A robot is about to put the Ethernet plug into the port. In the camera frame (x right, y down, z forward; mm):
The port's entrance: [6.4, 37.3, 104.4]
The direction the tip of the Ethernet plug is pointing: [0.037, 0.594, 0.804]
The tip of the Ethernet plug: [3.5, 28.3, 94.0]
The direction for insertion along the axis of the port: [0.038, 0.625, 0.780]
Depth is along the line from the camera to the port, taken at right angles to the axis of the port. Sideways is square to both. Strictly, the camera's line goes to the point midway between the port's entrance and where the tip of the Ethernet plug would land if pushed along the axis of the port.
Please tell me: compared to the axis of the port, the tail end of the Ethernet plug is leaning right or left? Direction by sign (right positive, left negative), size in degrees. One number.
0
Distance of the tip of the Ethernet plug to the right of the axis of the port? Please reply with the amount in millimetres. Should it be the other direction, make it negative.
-2.5
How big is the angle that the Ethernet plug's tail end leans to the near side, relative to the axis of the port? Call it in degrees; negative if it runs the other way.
+2
